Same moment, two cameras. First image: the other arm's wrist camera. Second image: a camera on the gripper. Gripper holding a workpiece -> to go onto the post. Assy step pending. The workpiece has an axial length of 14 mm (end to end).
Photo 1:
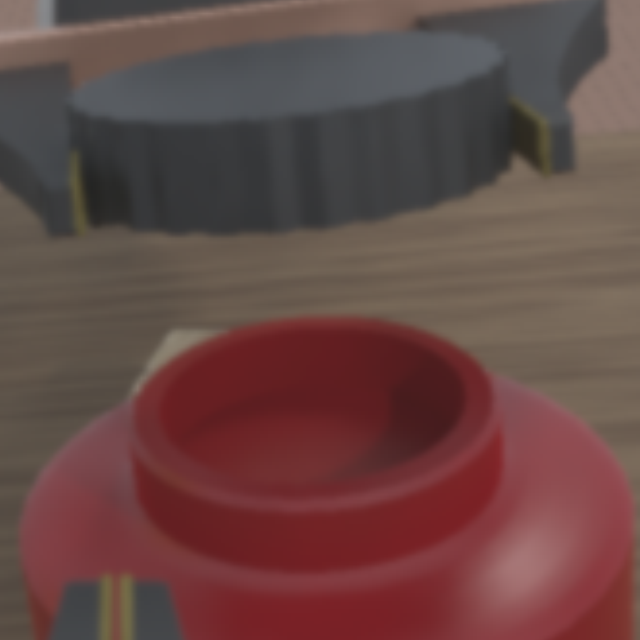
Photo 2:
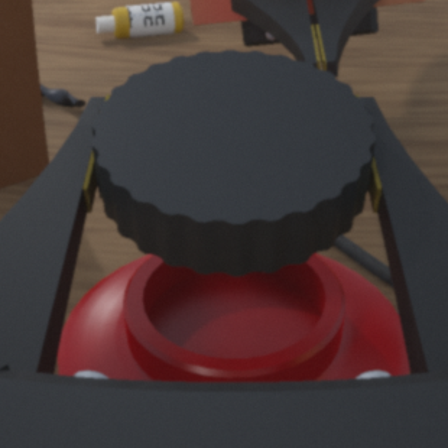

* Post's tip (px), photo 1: (310, 399)
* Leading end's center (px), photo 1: (293, 175)
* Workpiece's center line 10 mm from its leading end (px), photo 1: (286, 101)
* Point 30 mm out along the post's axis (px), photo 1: (294, 202)
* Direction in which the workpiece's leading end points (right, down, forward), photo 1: [0.12, 0.96, 0.26]
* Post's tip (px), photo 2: (234, 294)
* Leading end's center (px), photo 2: (233, 174)
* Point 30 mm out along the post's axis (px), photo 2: (234, 189)
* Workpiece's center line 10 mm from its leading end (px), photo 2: (233, 138)
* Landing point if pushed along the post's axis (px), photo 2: (233, 294)
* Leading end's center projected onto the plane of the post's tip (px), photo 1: (311, 399)
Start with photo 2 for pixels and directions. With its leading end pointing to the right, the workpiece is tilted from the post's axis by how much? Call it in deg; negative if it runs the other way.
-0.1
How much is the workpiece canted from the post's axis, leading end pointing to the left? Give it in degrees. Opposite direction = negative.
0.1
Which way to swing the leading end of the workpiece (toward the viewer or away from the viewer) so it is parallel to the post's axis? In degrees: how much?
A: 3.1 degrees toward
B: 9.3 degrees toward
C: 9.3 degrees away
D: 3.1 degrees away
B
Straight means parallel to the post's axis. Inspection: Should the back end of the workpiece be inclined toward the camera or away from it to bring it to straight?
The back end should be inclined 9.3° away from the camera.
